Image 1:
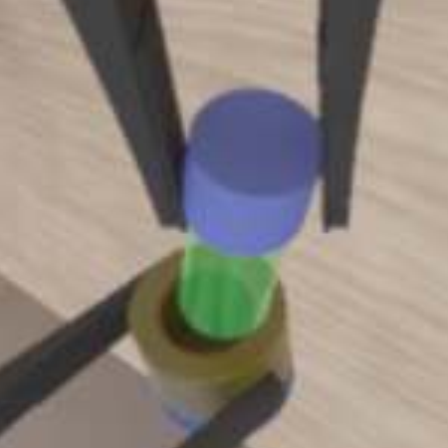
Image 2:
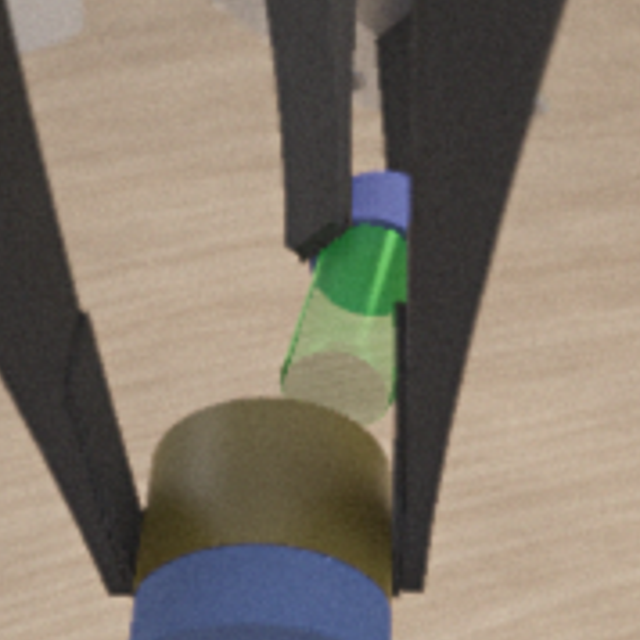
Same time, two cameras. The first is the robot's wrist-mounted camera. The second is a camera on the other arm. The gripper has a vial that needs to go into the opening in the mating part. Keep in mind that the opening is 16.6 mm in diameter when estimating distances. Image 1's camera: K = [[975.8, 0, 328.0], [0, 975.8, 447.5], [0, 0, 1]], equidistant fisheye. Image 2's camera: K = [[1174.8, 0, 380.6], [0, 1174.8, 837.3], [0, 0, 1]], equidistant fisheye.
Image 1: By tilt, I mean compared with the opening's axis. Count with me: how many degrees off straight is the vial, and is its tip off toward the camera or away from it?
3 degrees, away from the camera.
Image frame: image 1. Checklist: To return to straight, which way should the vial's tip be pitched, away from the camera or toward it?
The tip should be pitched 3° toward the camera.
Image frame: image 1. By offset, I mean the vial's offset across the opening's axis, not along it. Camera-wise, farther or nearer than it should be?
Nearer
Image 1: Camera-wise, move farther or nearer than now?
Farther
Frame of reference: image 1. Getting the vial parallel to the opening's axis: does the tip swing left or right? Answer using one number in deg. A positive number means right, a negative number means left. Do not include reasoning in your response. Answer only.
+11
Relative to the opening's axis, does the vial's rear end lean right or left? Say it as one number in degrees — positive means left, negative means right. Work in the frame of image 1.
-11
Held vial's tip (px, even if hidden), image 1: [223, 301]
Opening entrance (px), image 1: [206, 308]
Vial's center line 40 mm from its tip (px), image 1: [255, 150]
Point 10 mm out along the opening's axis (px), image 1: [199, 280]
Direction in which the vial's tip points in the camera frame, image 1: [-0.19, 0.33, 0.93]
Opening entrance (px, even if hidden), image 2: [270, 474]
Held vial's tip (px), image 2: [335, 391]
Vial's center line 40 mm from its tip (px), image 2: [381, 226]
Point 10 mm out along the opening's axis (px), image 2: [275, 410]
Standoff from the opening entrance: 12.6 mm
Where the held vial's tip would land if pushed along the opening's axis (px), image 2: [332, 472]
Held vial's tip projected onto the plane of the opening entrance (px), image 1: [231, 336]
